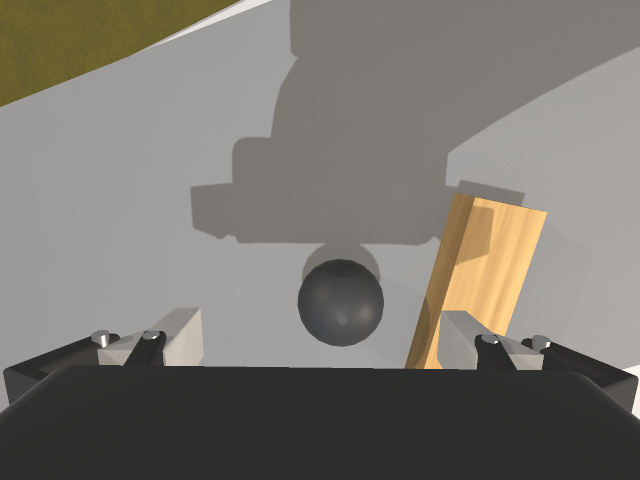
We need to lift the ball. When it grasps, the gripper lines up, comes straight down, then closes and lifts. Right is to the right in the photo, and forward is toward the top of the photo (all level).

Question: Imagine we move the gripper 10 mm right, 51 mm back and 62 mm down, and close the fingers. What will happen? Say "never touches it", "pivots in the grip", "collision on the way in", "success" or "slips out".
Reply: never touches it

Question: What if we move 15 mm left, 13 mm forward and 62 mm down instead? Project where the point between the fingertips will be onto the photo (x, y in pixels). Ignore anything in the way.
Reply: (292, 257)

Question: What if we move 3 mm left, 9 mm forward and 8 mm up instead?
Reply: (312, 321)
